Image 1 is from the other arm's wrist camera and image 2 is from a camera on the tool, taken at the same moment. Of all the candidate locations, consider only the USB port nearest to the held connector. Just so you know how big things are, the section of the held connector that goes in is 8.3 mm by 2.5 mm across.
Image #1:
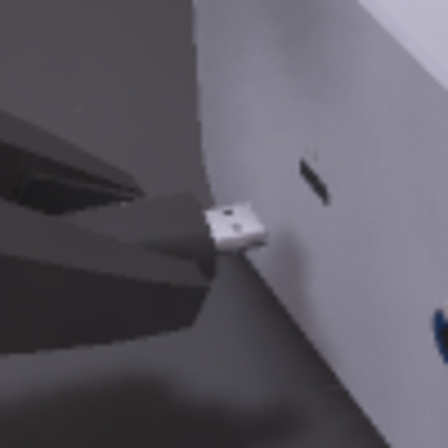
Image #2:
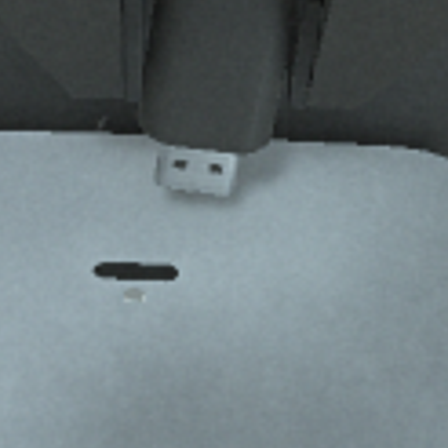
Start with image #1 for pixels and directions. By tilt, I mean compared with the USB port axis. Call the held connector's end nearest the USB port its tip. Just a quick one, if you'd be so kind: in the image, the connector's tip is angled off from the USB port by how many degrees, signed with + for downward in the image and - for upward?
+4°

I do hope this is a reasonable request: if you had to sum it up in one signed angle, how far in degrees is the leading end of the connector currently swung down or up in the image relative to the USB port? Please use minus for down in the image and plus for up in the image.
-4°

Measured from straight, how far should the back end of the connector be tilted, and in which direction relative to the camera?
5°, toward the camera

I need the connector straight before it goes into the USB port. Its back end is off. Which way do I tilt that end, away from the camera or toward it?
Toward the camera.

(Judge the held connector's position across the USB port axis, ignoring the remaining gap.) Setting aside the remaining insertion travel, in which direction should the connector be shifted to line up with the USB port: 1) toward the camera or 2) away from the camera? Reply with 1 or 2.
1

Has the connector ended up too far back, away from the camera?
Yes

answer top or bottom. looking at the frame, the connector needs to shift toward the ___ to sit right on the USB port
top

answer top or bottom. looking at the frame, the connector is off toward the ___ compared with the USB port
bottom

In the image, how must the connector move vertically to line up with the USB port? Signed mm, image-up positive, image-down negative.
+3.1 mm
